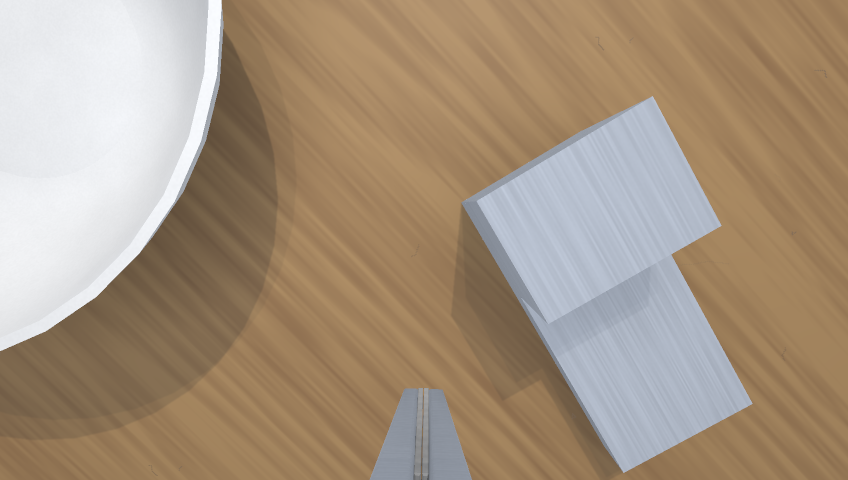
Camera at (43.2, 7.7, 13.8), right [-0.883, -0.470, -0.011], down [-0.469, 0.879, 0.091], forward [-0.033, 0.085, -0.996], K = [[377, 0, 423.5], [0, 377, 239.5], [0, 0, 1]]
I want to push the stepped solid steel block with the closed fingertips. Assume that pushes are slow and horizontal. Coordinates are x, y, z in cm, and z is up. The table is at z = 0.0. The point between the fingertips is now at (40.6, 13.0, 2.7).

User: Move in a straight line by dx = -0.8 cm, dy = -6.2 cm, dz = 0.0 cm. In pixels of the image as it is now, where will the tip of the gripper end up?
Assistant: (547, 234)

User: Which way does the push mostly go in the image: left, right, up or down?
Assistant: up

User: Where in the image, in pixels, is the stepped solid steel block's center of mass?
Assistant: (592, 268)

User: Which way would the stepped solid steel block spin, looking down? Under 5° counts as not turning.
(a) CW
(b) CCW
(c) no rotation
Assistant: a
